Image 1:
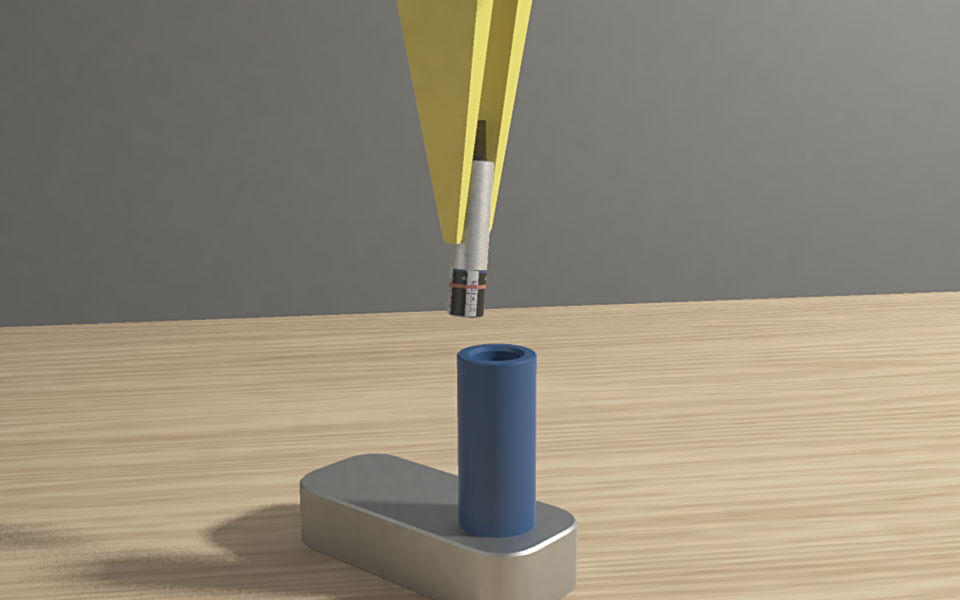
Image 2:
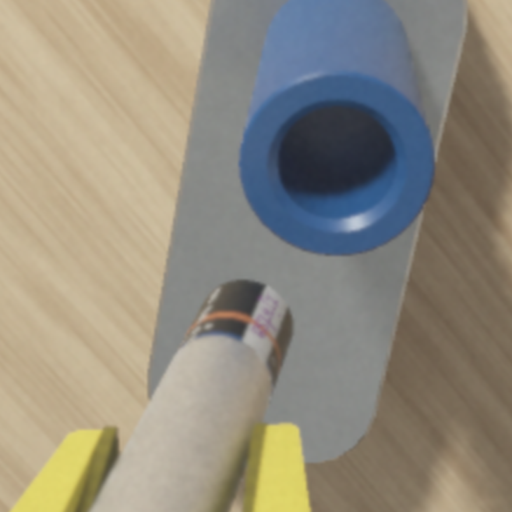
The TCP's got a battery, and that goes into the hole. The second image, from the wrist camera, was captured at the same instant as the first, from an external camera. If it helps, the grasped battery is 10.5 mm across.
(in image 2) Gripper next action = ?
Swing the battery's rear end 8° right, pivoting on its tip. Move the battery 8 mm right and 16 mm closer to the camera. Then slide it straight in.
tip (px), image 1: (465, 315)
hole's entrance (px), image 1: (496, 353)
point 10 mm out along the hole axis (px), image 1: (496, 317)
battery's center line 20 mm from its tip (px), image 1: (469, 245)
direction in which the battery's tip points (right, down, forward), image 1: [-0.07, 0.99, 0.11]
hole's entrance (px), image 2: (337, 166)
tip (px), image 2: (247, 322)
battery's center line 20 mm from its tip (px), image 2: (204, 418)
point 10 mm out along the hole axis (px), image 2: (337, 199)
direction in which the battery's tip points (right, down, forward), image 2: [0.13, -0.28, 0.95]
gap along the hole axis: 7 mm
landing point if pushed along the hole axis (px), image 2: (251, 294)
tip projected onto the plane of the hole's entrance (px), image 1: (465, 338)
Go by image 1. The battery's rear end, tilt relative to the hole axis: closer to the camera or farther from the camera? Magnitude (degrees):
6° farther
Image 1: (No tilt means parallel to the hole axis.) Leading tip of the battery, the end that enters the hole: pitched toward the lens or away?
Toward the lens
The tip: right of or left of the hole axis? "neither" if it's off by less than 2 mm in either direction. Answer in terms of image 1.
left
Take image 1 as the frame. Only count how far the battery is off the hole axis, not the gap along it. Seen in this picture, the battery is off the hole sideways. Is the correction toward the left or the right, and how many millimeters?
Toward the right, 9 mm
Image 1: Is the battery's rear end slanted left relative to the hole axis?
no
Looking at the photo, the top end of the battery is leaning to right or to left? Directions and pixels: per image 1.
right
